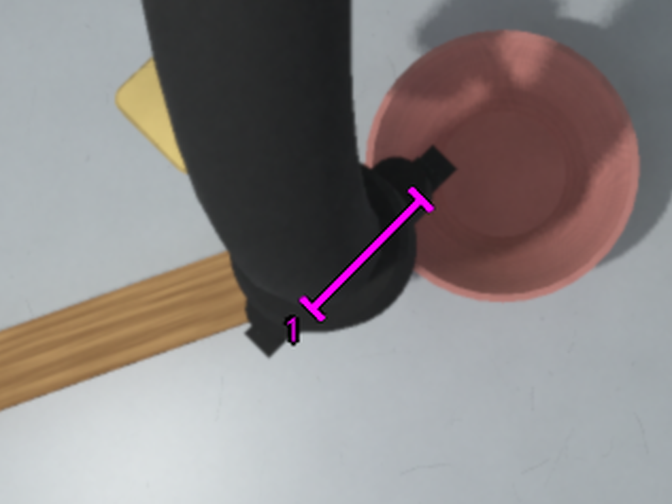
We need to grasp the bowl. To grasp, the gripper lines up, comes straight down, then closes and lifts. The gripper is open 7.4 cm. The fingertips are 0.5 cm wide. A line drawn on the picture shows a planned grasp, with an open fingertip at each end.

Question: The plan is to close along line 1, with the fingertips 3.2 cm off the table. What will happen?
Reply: It swings in the fingers, since they grip too far from its center of mass.
